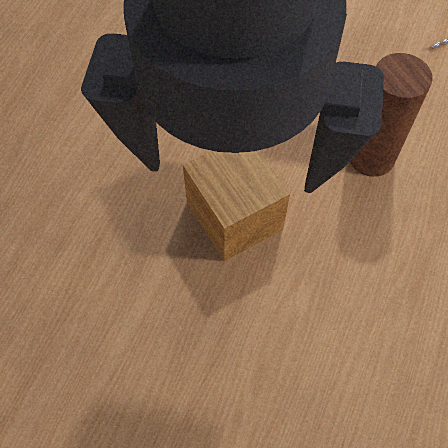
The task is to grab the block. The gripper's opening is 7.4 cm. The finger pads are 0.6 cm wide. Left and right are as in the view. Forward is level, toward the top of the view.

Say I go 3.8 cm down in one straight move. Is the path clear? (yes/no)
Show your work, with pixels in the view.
Path of the gripper's tip: (231, 177) to (230, 212)
Height above the table: 14.6 cm to 10.8 cm
Nothing is in the way.
Answer: yes
